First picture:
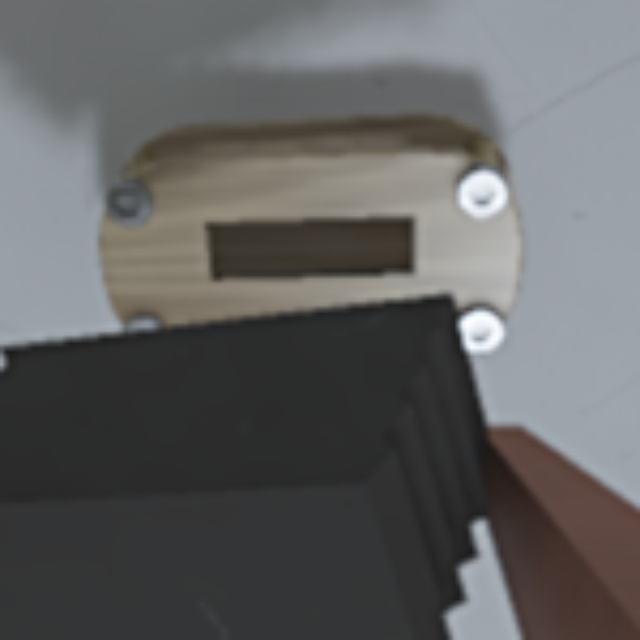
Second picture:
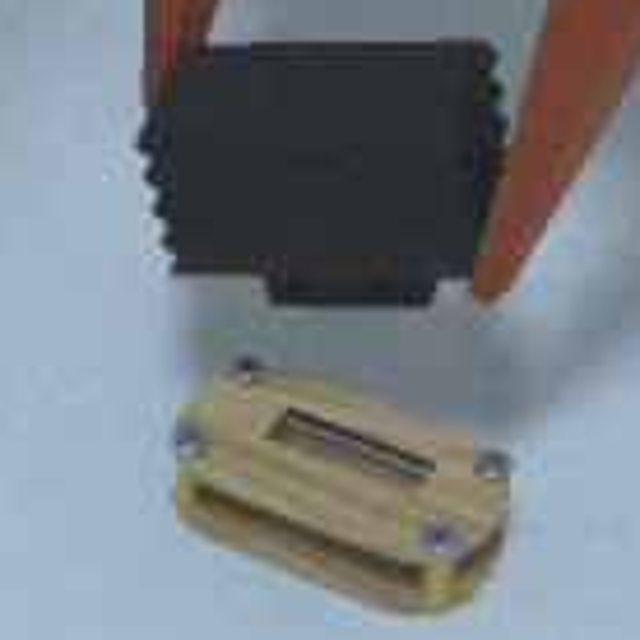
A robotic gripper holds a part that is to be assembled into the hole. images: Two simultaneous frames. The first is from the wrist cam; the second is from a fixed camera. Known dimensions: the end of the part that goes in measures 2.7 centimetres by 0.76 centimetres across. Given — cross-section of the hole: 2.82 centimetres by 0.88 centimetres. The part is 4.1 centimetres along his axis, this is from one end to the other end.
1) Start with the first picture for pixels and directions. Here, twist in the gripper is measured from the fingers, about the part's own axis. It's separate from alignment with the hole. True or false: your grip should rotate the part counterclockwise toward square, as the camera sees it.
False

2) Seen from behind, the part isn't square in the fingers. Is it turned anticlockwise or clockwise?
anticlockwise

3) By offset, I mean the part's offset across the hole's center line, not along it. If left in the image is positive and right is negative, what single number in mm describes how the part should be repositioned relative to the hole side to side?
-2.8 mm

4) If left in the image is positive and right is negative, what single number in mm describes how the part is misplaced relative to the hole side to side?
+2.8 mm

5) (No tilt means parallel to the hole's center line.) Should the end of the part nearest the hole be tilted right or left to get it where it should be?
left

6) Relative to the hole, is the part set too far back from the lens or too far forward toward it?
Too far forward toward the lens, 1.8 mm.

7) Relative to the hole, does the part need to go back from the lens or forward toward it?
Back from the lens, 1.8 mm.

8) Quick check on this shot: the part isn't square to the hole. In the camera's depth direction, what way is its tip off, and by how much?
Toward the camera, 7°

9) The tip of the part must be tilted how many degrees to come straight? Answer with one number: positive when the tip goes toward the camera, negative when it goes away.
-7°

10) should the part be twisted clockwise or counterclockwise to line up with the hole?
clockwise

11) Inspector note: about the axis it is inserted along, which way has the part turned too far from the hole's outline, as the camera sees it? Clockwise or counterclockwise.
counterclockwise

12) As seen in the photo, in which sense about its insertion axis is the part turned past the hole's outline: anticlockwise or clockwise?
anticlockwise
